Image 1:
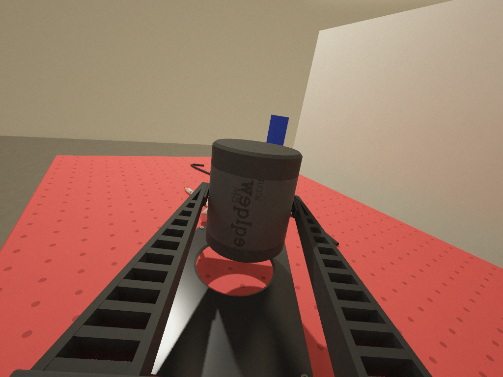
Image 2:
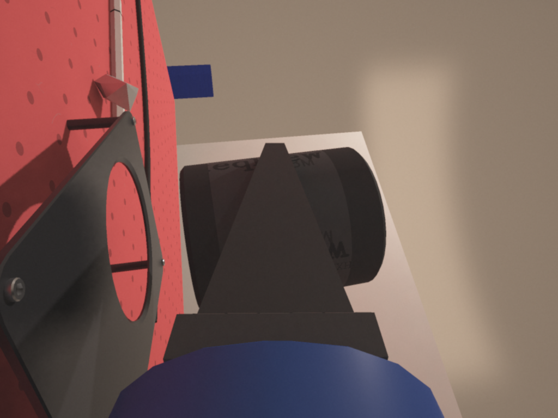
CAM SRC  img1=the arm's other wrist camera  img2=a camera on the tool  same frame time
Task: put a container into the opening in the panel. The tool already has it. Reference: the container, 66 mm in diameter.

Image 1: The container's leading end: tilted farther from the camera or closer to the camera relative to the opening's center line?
Closer
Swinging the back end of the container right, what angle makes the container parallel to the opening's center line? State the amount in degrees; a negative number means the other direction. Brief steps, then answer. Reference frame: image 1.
Leading end at (244, 238)
50 mm back along its center line: (252, 183)
If it were straight, that would be at (254, 184)
The difference has a component of 1.6 px left
At about 1.29 px/mm, that's 1.6 / 1.29 = 1.2 mm
Its back end leans asin(1.2 / 50) = 1° that way, so its leading end points right
Answer: +1
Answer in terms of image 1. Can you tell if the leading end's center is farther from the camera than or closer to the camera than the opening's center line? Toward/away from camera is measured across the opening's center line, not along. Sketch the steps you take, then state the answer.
Image 1: leading end at (244, 238), opening at (235, 262)
Image 2: leading end at (191, 239), opening at (134, 240)
Let g be the gap along the axis, d the offset away from image 1's camera, and s the offset to the right in image 1
s ≈ 4.4 mm
In image 1 it looks 19.8 mm out along the axis: 0.76 g + 0.65 d - 0.01 s = 19.8
In image 2 it looks 23.9 mm out along the axis: 0.97 g + 0.2 d + 0.11 s = 23.9
Solving: g = 23.5 mm, d = 3.0 mm
Answer: Farther
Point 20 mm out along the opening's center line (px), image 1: (238, 243)
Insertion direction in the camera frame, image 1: [-0.16, 0.93, 0.34]
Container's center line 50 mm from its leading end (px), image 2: (298, 222)
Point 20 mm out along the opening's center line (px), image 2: (181, 234)
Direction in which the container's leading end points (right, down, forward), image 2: [-0.98, 0.14, -0.17]
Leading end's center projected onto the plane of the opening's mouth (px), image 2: (137, 245)
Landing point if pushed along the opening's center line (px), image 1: (241, 260)
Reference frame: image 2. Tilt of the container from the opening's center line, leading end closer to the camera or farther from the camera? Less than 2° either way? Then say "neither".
neither
